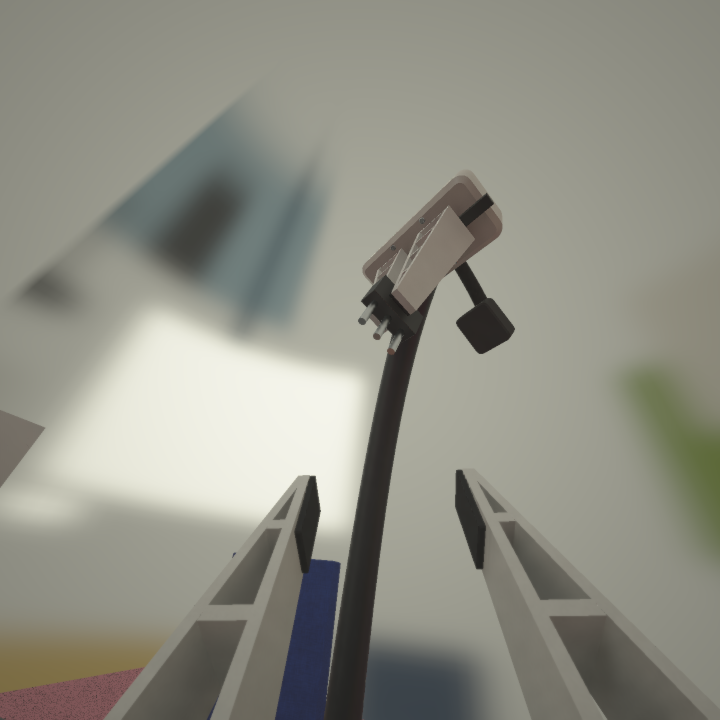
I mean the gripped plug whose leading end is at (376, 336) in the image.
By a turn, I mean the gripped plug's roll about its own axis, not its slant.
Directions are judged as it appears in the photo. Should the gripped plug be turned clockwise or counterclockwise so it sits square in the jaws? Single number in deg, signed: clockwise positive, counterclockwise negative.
0
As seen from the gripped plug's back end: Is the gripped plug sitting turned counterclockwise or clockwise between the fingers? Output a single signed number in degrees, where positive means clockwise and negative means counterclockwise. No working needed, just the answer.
0
